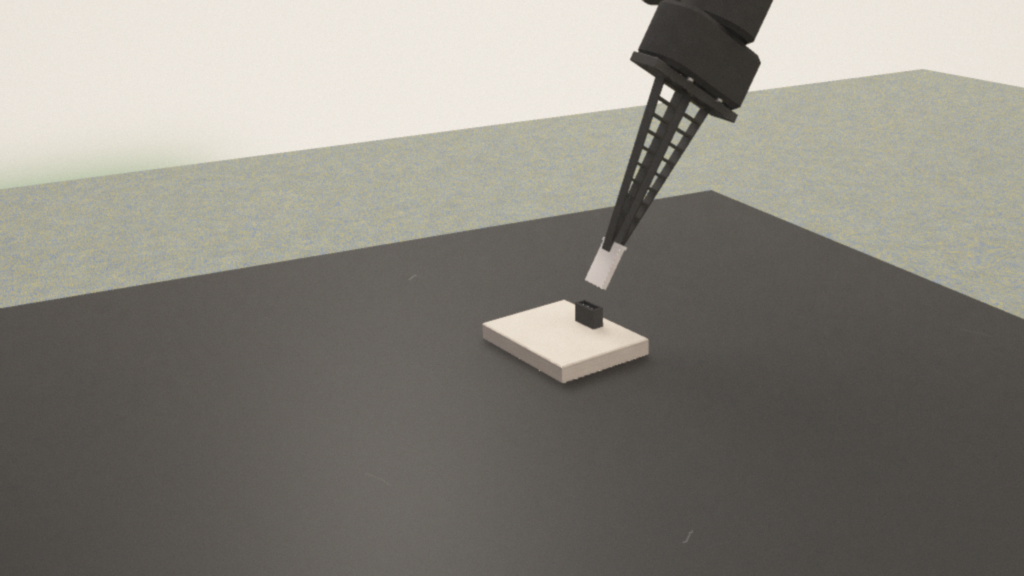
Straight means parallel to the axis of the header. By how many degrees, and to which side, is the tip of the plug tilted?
26° to the left
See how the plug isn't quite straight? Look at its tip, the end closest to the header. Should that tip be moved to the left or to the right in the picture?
Right
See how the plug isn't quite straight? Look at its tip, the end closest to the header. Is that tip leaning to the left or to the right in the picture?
Left
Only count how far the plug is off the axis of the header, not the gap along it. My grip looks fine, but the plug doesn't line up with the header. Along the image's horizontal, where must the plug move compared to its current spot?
To the left of it.
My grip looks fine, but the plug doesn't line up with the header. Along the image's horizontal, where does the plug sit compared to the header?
To the right of it.
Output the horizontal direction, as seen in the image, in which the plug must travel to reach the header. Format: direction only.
left
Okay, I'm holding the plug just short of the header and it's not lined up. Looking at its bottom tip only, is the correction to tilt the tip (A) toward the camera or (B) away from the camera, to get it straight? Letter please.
B
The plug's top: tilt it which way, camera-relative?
Toward the camera.
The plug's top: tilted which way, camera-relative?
Away from the camera.
